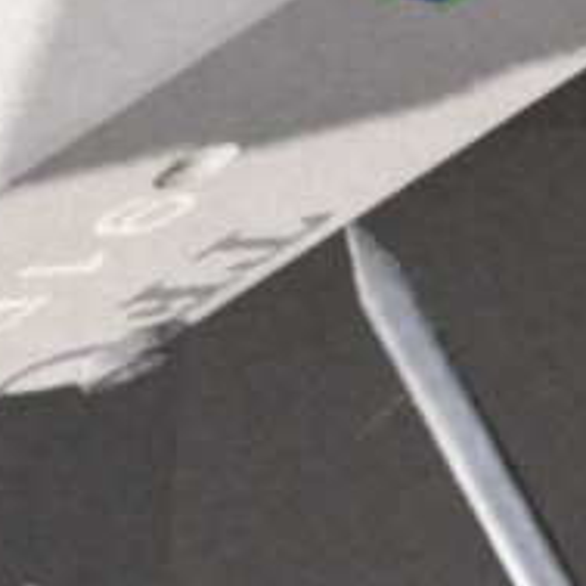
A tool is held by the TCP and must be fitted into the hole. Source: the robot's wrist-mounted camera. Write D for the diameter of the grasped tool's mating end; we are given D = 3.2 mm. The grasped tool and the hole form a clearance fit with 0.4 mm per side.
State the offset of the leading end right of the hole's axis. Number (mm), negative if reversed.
+6.3

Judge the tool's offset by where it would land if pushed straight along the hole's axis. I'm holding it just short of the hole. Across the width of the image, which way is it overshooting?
To the right.

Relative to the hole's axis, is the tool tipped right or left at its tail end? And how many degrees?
Right, 2 degrees

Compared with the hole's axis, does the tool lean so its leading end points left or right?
Left
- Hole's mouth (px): (196, 166)
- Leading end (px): (349, 222)
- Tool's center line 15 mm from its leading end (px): (463, 432)
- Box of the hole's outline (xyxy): [163, 149, 228, 183]
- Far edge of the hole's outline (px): (201, 174)
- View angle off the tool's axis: 76 degrees
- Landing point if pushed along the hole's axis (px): (295, 112)
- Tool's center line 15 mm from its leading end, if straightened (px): (454, 438)
